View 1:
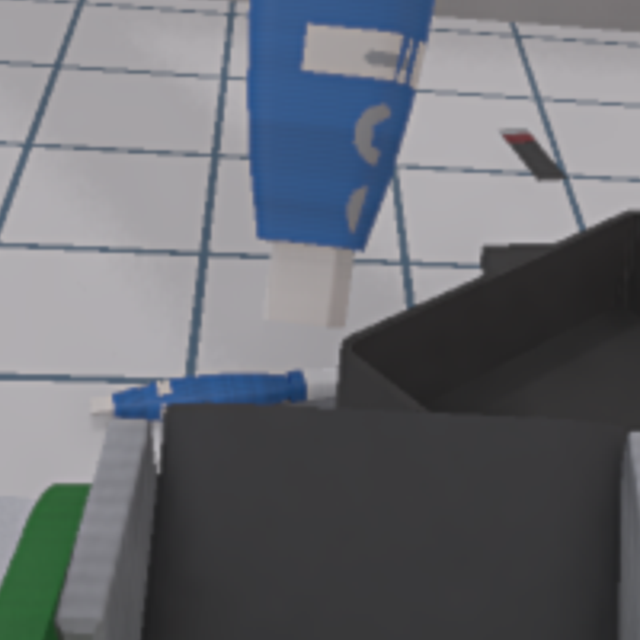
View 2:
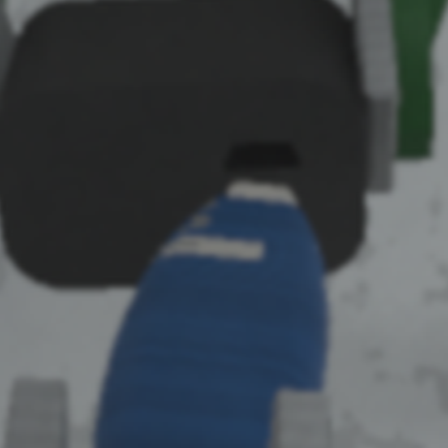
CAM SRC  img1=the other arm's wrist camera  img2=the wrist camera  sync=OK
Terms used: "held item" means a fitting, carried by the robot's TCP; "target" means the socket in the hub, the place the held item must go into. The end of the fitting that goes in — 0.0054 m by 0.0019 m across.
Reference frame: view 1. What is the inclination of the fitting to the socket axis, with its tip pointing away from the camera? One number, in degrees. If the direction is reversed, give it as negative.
11
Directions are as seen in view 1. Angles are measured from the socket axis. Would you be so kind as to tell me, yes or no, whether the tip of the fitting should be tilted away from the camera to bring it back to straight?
No
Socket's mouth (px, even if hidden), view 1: [293, 417]
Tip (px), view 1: [300, 323]
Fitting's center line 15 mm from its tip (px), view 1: [331, 88]
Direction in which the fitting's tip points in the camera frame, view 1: [-0.12, 0.99, -0.08]
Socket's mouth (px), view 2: [262, 156]
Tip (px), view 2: [261, 197]
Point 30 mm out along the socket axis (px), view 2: [257, 408]
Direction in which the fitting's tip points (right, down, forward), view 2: [0.09, -0.31, 0.95]
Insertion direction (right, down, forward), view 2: [0.01, -0.48, 0.88]
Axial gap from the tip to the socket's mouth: 6 mm
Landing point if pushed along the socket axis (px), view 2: [261, 156]
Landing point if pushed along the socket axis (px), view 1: [293, 417]
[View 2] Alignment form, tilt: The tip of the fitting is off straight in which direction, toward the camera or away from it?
The tip is off straight by 10° away from the camera.
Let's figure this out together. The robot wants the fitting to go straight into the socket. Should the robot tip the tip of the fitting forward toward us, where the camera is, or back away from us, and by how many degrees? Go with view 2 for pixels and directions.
Forward toward us, 10 degrees.
